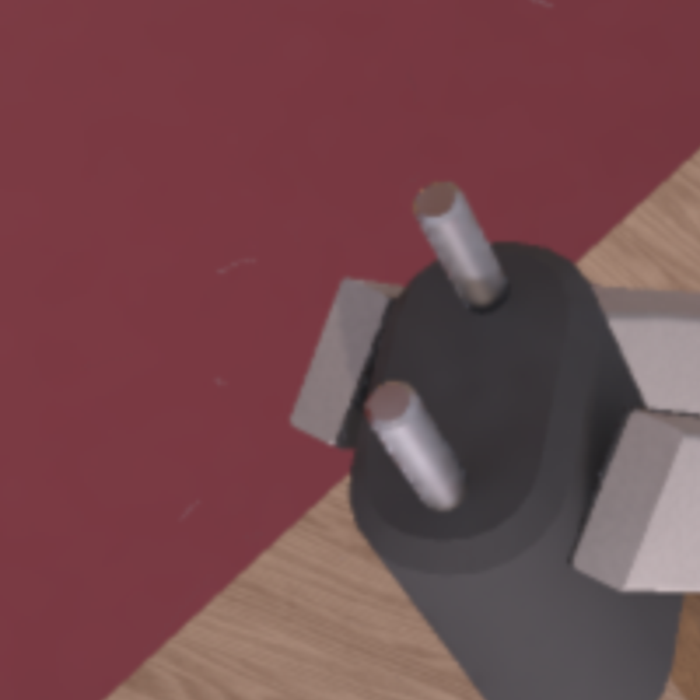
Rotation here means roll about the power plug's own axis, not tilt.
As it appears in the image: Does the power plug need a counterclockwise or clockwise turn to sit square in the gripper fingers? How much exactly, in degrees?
Clockwise, 22.3 deg
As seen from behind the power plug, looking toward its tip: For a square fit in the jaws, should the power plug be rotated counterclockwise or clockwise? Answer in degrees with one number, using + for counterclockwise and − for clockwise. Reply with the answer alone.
22.3
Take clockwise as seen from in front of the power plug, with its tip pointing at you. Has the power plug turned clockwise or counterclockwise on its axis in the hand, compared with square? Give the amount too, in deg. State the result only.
Counterclockwise, 22.3 deg
